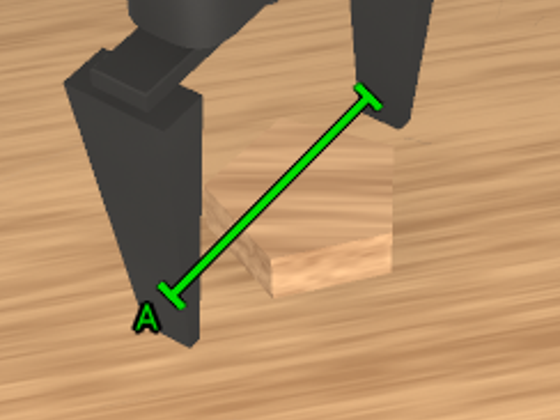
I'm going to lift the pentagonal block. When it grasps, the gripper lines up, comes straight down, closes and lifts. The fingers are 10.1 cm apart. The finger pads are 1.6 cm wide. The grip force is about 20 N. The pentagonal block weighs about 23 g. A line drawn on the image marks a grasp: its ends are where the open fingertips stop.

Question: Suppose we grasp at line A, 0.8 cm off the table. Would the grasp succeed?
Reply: Yes.
